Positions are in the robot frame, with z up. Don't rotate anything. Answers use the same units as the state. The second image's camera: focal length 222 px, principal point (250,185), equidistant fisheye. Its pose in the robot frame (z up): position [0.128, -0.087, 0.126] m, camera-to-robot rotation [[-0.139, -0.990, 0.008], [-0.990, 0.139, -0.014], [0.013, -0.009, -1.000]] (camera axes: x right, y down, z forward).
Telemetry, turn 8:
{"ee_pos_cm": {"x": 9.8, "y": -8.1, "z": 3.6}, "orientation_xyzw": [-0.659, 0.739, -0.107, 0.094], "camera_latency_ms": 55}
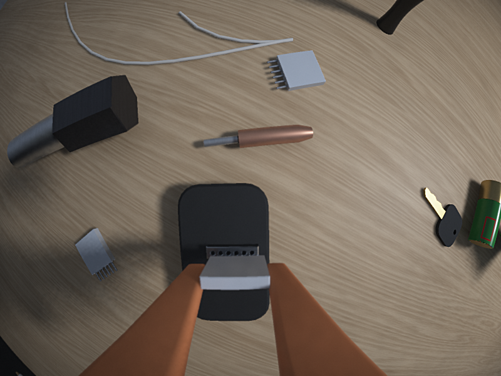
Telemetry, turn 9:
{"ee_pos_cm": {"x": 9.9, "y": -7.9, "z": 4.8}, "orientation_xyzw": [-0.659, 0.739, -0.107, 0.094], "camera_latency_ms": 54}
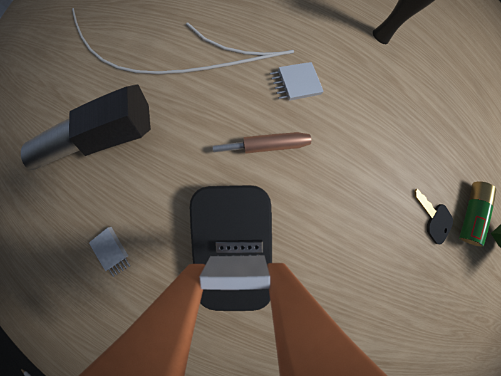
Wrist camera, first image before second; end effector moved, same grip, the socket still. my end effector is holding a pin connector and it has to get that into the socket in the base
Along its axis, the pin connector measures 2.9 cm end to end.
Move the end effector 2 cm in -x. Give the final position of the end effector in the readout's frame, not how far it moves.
{"x": 7.9, "y": -7.9, "z": 4.8}
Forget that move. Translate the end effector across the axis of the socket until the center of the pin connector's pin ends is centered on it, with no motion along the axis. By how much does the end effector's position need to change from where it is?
{"x": 0.0, "y": 0.0, "z": 0.0}
